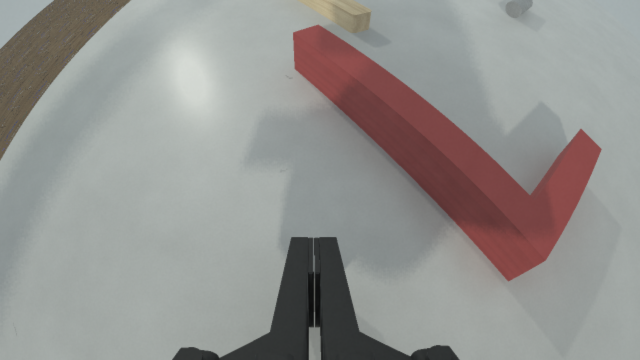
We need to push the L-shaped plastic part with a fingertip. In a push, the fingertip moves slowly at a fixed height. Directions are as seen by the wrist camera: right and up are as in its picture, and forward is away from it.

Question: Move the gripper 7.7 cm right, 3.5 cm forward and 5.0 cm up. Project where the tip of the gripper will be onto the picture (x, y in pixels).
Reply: [477, 132]

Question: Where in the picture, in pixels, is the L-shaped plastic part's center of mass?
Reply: [462, 146]

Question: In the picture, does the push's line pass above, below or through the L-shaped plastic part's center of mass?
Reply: Through it

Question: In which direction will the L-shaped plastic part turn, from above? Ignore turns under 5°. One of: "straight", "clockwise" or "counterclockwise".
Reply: straight

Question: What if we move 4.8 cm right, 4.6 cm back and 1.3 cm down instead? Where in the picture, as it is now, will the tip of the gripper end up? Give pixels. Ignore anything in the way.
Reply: [525, 359]
